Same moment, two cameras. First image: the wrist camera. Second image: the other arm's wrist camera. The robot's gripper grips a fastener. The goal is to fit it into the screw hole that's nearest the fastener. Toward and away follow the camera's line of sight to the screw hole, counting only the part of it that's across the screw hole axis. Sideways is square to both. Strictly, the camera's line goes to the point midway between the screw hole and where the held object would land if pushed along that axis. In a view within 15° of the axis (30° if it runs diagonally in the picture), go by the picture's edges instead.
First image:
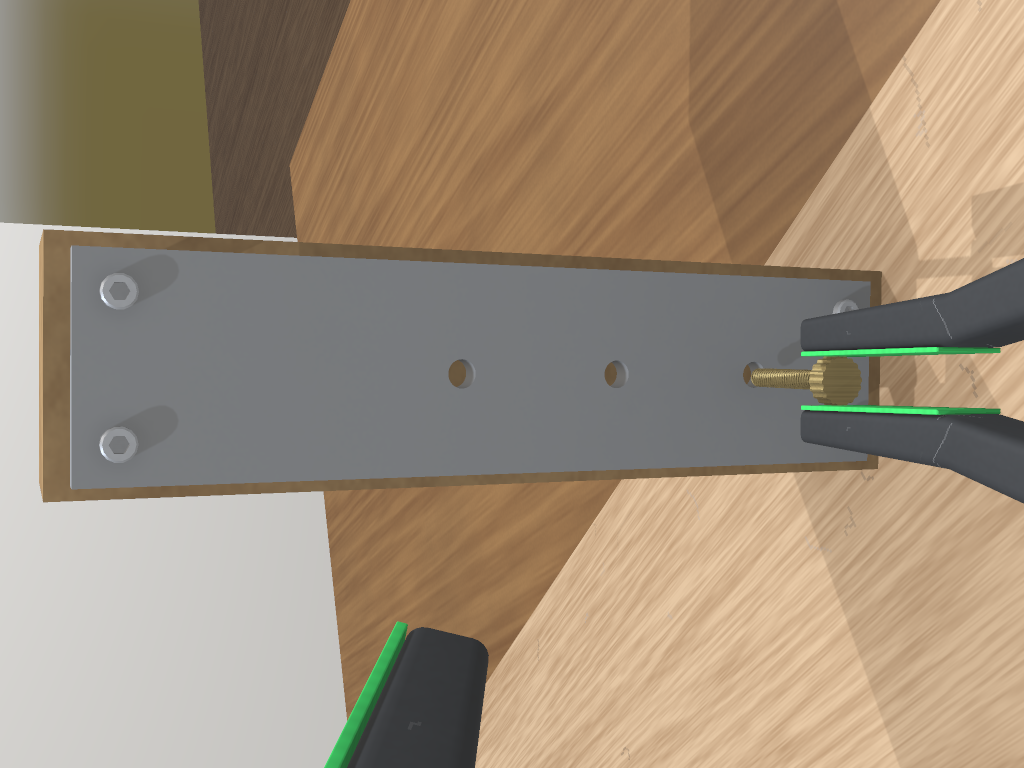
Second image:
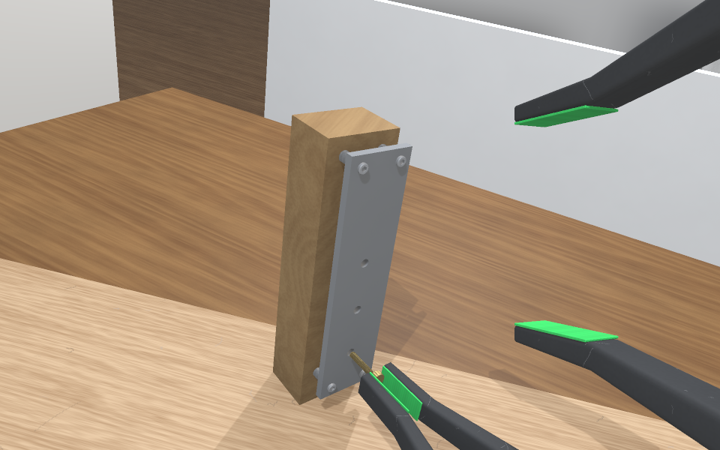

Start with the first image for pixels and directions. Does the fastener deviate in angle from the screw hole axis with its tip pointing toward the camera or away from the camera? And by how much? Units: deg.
0°
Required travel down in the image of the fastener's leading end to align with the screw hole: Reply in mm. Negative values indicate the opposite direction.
-0.4
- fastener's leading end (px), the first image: (758, 377)
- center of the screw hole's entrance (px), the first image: (753, 374)
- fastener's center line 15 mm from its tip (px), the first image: (819, 380)
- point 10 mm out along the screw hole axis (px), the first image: (793, 376)
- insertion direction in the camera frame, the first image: [-0.40, -0.03, 0.91]
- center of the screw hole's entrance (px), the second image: (350, 352)
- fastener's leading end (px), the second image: (351, 354)
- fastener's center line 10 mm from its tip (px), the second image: (364, 367)
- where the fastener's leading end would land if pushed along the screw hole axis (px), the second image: (350, 352)
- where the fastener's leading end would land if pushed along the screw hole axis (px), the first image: (752, 377)
